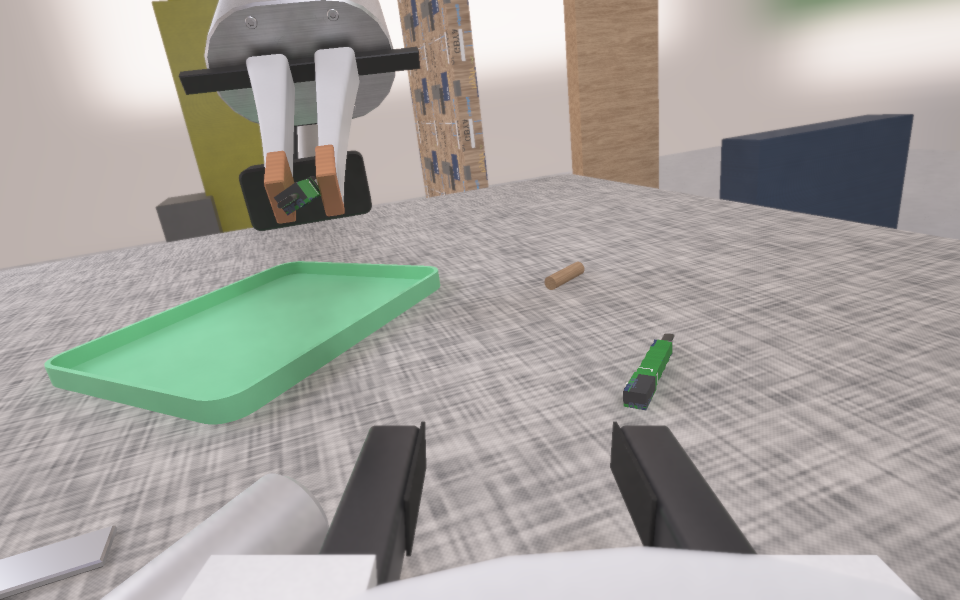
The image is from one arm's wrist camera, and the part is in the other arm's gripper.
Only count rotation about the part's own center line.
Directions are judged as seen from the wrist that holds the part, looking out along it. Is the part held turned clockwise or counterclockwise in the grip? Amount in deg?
Clockwise, 26°
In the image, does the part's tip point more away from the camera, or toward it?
Toward
